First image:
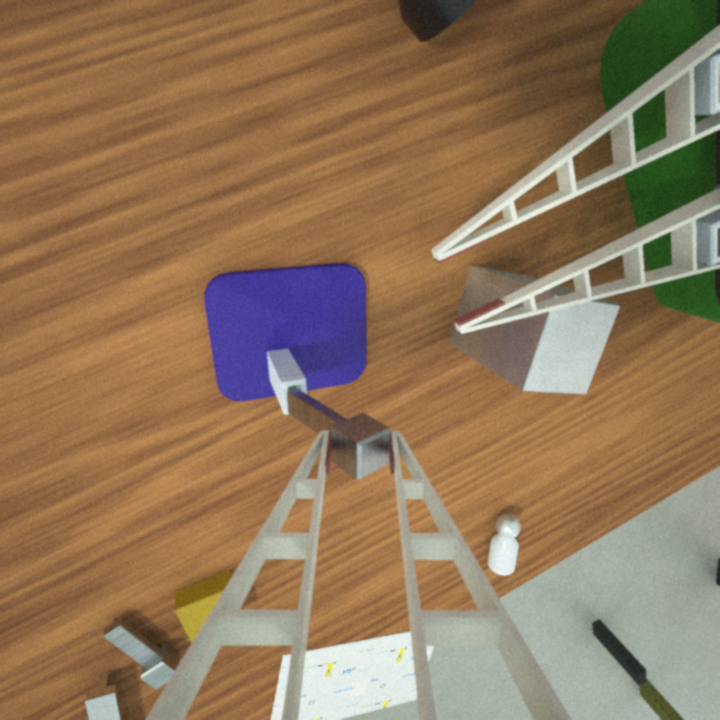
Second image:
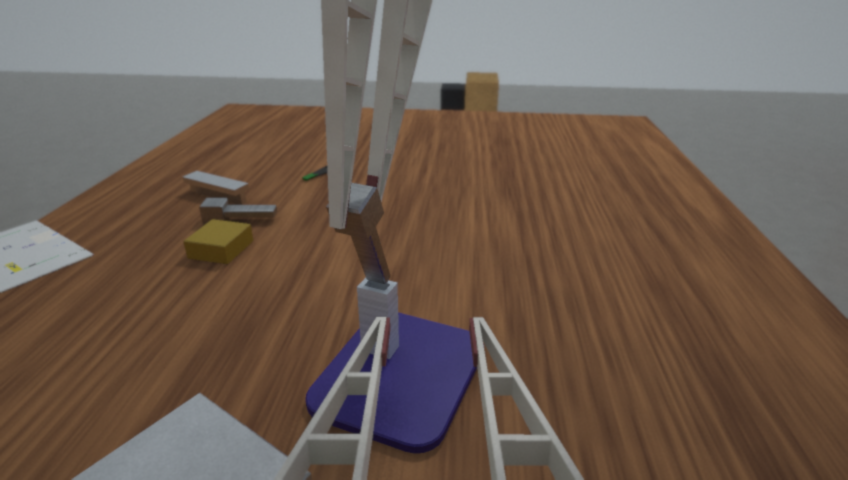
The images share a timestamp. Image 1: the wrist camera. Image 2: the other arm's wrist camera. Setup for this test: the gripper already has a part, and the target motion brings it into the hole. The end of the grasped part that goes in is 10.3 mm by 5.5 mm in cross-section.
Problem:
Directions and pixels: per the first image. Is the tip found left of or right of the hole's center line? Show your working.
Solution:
Tip at (292, 400), hole at (295, 396)
Gap along the axis ≈ 2.8 mm
Pushed straight in, it lands at (291, 397)
Its miss has a component of 3.7 px left
Scale that way ≈ 2.47 px/mm
Offset = 3.7 / 2.47 = 1.5 mm
Answer: left
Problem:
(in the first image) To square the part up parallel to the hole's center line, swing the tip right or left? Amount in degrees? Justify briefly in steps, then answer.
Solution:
Tip at (292, 400)
50 mm back along its center line: (375, 455)
If it were straight, that would be at (326, 471)
The difference has a component of 52.2 px right
At about 3.15 px/mm, that's 52.2 / 3.15 = 16.6 mm
Its tail end leans asin(16.6 / 50) = 19° that way, so its tip points left
Answer: right, 19°
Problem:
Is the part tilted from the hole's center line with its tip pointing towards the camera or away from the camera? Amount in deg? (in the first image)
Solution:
towards, 7°
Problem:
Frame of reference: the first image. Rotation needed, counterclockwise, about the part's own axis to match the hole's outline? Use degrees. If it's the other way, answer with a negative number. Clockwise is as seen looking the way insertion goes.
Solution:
1
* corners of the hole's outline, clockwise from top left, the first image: (287, 386), (300, 384), (302, 406), (289, 409)
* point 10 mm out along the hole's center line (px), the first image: (300, 407)
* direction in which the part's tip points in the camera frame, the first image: [-0.65, -0.30, 0.70]
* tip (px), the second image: (378, 277)
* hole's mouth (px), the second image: (377, 284)
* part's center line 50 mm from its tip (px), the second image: (351, 195)
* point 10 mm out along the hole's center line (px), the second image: (376, 265)
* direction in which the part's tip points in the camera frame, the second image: [0.13, 0.67, 0.73]
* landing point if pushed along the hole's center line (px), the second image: (378, 282)
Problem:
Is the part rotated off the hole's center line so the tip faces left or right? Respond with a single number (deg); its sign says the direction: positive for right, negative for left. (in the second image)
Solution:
10
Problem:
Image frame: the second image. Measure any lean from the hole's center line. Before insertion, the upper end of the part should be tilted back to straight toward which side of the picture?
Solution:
Right
